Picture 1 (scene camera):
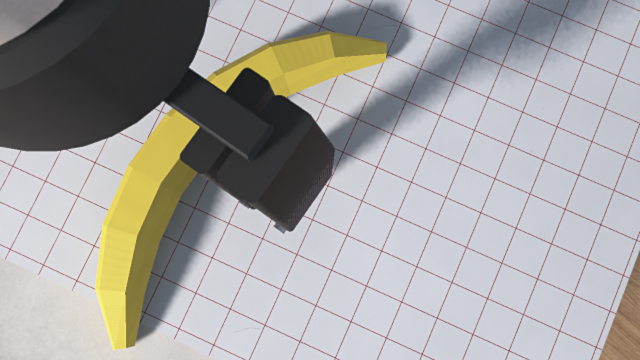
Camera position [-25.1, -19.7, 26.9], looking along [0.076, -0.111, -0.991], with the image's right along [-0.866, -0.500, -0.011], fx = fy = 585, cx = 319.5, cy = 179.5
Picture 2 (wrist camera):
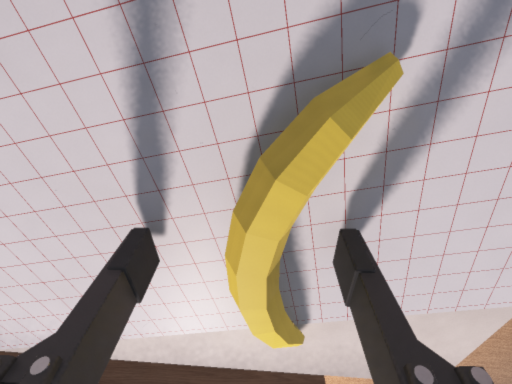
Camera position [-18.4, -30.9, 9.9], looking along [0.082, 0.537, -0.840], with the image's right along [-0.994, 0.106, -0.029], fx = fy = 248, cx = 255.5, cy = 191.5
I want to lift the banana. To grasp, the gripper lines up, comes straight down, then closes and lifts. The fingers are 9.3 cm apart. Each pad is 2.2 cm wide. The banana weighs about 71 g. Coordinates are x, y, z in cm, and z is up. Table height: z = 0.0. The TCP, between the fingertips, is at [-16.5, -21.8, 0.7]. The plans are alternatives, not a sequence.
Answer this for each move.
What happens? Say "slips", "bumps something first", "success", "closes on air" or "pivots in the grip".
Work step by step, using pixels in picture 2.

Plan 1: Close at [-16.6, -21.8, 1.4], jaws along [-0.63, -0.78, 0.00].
Open fingertips: [202, 302] and [304, 189]
Their height above the table: 1.4 cm
Way in: a finger hits the banana at [304, 198].
Answer: bumps something first

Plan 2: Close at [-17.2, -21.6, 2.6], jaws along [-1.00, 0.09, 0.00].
Open fingertips: [155, 278] and [362, 280]
Their height above the table: 2.6 cm
Way in: clear.
Between the pads: nothing. They close 0.2 cm short of it.
Answer: closes on air
